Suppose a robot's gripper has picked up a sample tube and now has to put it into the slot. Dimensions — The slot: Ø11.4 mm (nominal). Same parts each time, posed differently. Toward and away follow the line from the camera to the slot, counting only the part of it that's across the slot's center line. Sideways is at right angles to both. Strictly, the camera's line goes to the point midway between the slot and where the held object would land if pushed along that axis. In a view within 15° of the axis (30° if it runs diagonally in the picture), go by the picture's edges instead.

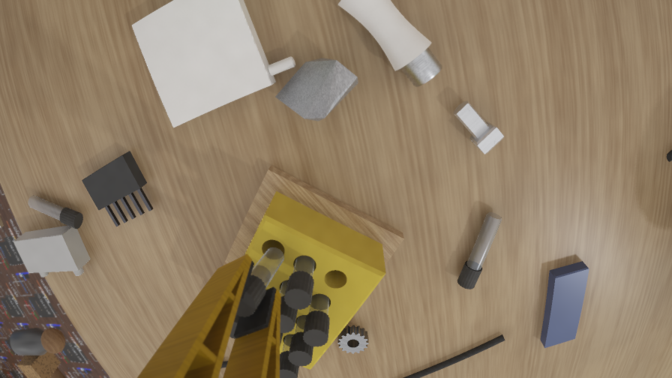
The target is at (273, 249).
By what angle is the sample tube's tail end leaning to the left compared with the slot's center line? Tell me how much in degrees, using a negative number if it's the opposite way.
8
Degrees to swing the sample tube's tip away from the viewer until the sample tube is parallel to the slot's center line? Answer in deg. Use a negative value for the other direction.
-8
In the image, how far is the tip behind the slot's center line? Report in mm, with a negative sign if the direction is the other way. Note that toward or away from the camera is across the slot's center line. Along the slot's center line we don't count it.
2.3
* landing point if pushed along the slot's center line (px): (275, 254)
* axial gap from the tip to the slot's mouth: 1.0 mm

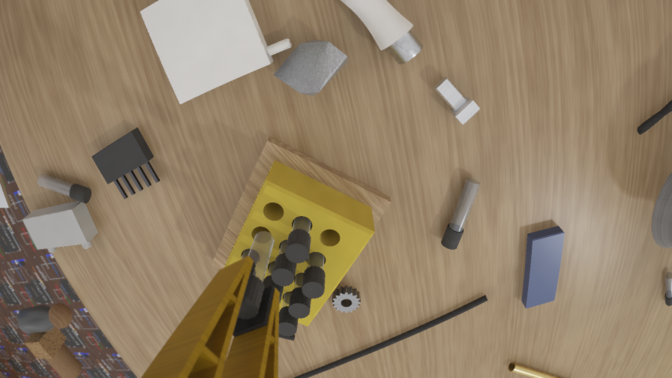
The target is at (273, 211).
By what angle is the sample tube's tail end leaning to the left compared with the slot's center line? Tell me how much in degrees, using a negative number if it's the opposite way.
0
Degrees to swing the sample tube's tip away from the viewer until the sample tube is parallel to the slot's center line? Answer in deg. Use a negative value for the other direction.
0
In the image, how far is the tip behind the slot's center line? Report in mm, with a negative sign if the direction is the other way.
0.0
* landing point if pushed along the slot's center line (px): (273, 211)
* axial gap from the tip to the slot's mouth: 27.1 mm

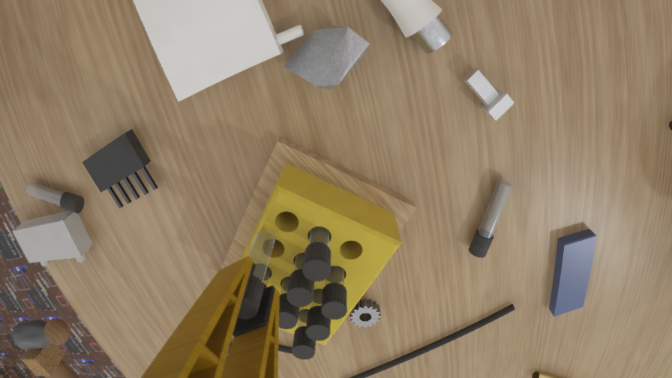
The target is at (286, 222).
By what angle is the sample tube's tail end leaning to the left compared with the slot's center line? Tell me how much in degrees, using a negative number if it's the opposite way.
1
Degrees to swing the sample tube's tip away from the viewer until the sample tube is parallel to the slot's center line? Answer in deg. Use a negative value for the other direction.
1
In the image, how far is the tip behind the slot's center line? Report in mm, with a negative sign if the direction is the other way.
9.9
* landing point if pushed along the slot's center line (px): (266, 234)
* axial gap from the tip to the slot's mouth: 3.9 mm
